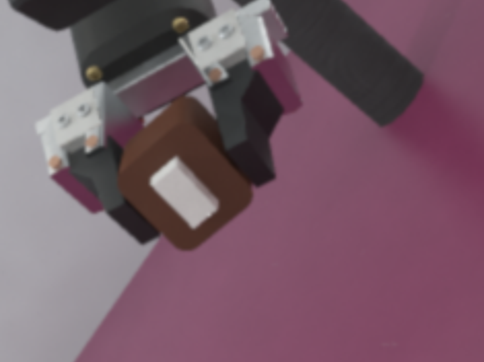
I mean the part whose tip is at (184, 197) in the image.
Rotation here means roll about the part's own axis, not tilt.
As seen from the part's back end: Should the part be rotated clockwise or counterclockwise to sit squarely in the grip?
counterclockwise

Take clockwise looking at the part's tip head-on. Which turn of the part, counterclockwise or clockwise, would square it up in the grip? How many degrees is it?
clockwise, 12°

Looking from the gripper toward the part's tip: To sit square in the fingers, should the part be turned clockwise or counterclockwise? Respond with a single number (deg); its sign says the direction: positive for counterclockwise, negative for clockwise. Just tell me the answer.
+12

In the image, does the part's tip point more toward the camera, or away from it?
toward
